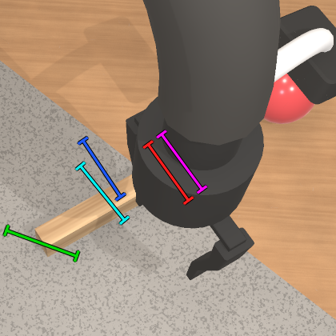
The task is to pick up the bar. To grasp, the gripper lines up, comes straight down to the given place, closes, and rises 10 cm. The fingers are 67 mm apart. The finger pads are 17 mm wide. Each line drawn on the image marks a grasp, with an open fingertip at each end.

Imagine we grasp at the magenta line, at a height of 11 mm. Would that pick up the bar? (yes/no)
no
